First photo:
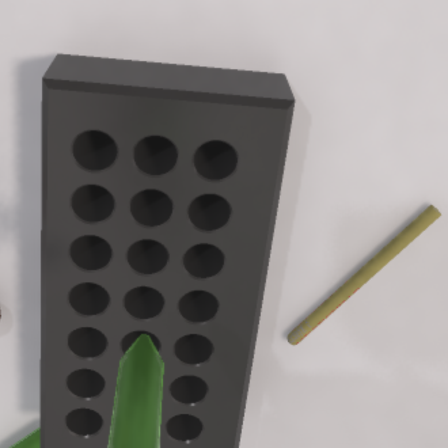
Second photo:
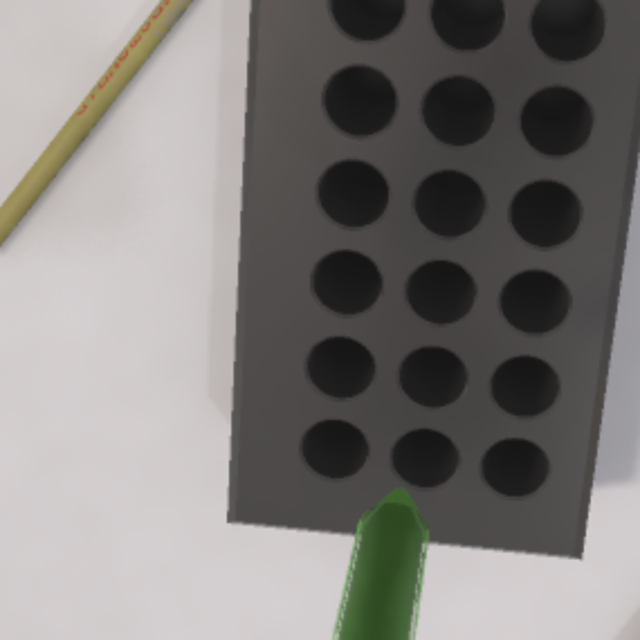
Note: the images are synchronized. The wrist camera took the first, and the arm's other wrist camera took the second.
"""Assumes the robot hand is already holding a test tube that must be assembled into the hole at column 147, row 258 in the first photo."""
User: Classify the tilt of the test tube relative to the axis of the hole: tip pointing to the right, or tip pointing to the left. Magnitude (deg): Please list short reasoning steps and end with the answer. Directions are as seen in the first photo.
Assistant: Tip at [144, 338]
20 mm back along its center line: [137, 413]
If it were straight, that would be at [137, 412]
The difference has a component of 0.0 px to the left
At about 5.42 px/mm, that's 0.0 / 5.42 = 0.0 mm
Its tail end leans asin(0.0 / 20) = 0° that way
Answer: 0°

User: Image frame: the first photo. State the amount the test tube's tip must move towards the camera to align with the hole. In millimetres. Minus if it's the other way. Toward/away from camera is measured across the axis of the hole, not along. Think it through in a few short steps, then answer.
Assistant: The first photo: tip at [144, 338], hole at [147, 258]
The second photo: tip at [400, 495], hole at [441, 293]
Let g be the gap along the axis, d the offset away from the first photo's camera, and s the offset to the right in the first photo
s ≈ 1.2 mm
In the first photo it looks 16.7 mm out along the axis: 0.57 g + 0.82 d = 16.7
In the second photo it looks 26.3 mm out along the axis: 0.42 g - 0.9 d + 0.05 s = 26.3
Solving: g = 42.6 mm, d = -9.3 mm
Answer: -9.3

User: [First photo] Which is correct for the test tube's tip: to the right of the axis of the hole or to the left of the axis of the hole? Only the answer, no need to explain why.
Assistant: Right

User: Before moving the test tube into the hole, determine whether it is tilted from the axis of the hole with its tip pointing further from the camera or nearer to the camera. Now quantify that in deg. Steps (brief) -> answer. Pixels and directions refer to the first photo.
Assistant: Tip at [144, 338]
20 mm back along its center line: [137, 413]
If it were straight, that would be at [137, 412]
The difference has a component of 0.1 px further from the camera
At about 4.07 px/mm, that's 0.1 / 4.07 = 0.0 mm
Its tail end leans asin(0.0 / 20) = 0° that way
Answer: 0°
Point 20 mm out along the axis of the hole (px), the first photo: [142, 304]
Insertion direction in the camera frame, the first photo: [-0.02, -0.38, 0.92]
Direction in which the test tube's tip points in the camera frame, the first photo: [-0.02, -0.39, 0.92]
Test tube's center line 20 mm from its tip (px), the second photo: [380, 602]
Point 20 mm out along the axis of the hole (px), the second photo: [431, 351]
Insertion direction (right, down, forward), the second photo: [0.02, -0.25, 0.97]
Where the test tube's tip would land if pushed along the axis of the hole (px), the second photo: [428, 342]
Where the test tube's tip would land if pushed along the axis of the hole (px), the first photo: [154, 230]

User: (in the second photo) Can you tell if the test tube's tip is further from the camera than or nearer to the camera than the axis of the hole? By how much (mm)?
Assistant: Further, 9.2 mm
